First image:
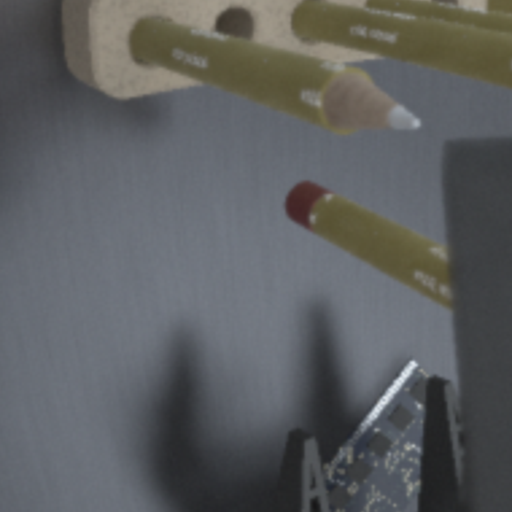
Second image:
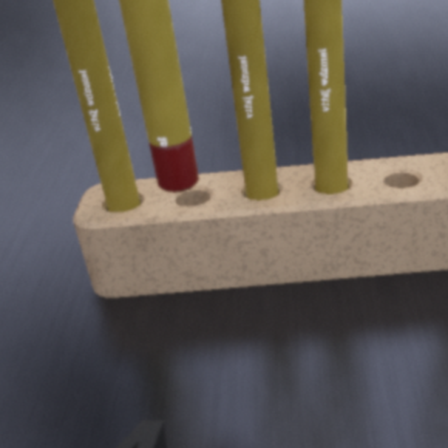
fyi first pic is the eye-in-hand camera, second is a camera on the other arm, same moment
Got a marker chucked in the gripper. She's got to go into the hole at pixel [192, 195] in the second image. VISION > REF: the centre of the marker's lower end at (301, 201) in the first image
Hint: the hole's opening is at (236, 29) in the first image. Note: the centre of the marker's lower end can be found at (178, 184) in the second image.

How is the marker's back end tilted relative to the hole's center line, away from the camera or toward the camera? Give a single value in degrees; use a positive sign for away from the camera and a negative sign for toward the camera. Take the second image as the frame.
0
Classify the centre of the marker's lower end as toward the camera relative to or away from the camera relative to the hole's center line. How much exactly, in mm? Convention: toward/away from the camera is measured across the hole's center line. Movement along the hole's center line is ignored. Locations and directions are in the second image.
toward, 42.5 mm
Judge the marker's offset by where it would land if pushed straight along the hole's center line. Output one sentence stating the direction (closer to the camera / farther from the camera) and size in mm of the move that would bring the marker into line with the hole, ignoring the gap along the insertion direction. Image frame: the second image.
Move it 42.5 mm farther from the camera.
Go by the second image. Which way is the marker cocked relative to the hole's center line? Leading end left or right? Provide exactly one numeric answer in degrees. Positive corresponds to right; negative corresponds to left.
0
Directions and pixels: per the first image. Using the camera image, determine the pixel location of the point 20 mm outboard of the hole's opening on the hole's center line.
(270, 36)
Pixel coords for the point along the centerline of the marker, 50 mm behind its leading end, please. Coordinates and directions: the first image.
(417, 262)
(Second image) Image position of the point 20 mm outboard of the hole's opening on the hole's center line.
(182, 142)
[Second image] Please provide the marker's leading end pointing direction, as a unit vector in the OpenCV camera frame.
[0.07, 0.81, 0.58]
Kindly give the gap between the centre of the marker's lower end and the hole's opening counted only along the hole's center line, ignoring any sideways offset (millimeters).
27.0 mm
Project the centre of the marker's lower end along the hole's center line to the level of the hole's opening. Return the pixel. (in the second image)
(194, 265)
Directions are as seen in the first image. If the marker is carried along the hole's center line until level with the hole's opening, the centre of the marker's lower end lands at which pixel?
(255, 176)
